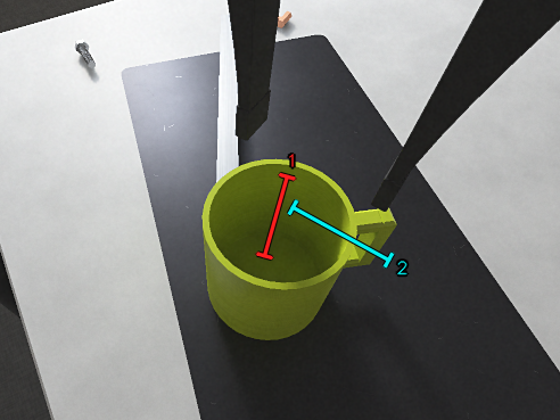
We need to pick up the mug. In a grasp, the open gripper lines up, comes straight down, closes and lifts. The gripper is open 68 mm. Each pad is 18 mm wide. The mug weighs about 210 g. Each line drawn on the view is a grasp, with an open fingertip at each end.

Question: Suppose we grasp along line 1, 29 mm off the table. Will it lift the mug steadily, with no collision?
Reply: Yes.
